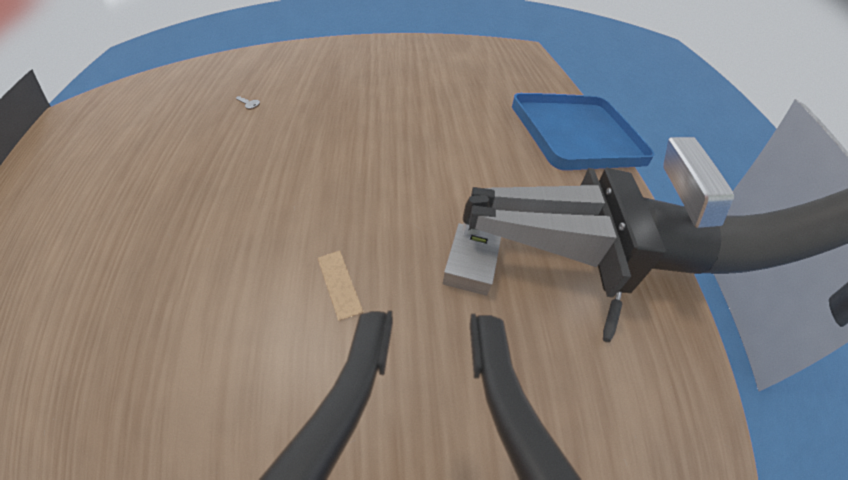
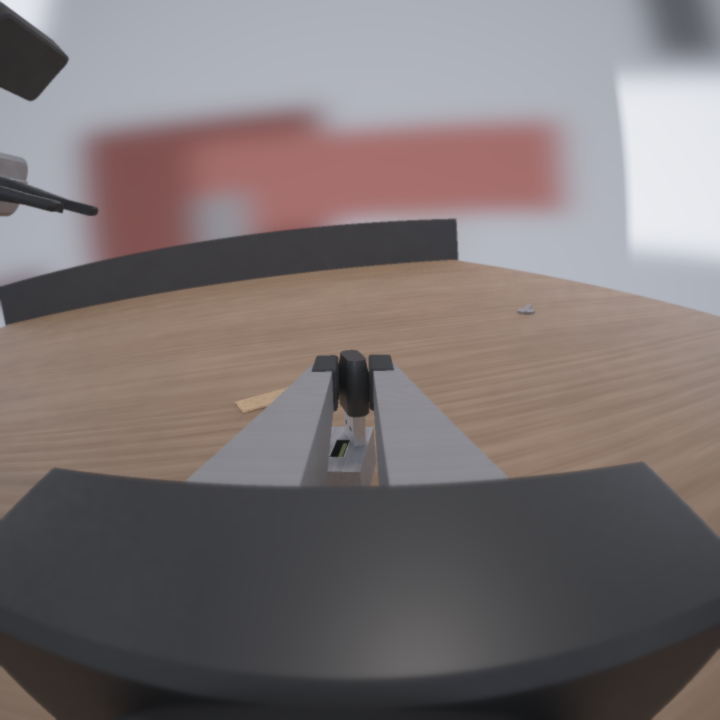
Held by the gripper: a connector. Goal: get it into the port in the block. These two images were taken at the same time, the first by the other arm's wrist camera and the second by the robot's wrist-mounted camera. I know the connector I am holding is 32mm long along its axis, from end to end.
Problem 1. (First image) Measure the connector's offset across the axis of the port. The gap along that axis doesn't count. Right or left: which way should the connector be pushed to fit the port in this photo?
It should be pushed to the right.
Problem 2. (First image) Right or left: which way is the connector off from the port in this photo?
It's off to the left.
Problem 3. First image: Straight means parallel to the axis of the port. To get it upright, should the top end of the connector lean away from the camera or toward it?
toward
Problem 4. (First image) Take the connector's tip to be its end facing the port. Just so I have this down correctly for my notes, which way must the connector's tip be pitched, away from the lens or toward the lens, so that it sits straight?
Away
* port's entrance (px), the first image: (478, 239)
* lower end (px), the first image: (470, 232)
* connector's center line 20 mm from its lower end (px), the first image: (475, 211)
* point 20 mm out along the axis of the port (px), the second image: (333, 396)
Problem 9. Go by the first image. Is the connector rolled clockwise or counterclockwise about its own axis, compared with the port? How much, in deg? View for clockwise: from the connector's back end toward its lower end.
27° counterclockwise
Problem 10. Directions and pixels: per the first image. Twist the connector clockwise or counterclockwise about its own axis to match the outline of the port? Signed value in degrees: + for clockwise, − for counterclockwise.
27
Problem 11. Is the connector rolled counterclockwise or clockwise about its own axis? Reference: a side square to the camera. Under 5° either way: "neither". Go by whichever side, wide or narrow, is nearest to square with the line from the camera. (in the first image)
counterclockwise
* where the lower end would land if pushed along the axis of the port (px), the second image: (354, 439)
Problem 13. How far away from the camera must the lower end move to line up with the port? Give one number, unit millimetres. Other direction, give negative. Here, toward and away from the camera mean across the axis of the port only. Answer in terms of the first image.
-4.1
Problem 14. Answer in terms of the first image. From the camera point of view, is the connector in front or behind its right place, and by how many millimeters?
Behind, 4.1 mm
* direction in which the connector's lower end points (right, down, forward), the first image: [-0.07, 0.65, 0.76]
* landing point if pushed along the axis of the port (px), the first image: (470, 232)
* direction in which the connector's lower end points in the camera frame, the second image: [0.01, 0.95, 0.31]
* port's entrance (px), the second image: (340, 448)
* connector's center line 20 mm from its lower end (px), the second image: (353, 387)
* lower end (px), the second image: (354, 438)
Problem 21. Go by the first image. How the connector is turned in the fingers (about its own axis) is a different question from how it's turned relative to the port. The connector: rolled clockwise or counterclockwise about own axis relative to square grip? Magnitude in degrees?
17° counterclockwise
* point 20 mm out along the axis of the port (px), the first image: (484, 220)
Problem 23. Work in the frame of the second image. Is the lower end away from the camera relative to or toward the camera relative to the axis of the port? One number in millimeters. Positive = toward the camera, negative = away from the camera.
-5.4
